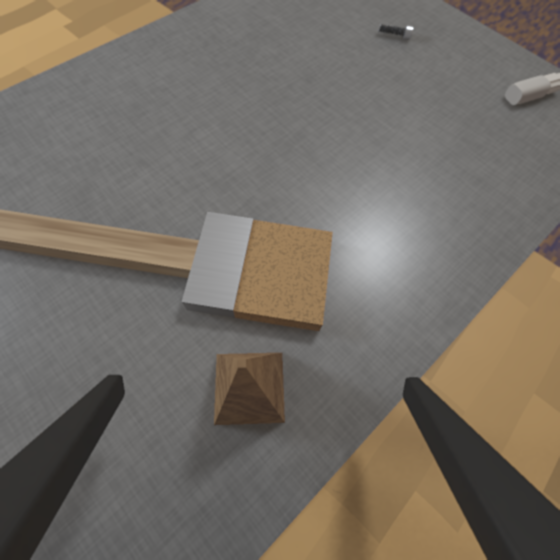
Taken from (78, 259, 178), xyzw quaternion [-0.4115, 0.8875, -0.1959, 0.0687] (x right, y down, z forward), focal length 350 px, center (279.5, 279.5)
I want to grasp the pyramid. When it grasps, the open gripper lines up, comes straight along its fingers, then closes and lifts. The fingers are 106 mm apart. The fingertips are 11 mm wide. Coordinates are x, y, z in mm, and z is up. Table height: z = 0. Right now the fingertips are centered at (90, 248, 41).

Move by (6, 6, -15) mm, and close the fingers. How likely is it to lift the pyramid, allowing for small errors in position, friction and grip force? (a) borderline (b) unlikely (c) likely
c

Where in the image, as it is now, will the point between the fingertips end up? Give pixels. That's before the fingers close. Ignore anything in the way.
(246, 387)

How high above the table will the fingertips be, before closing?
25 mm
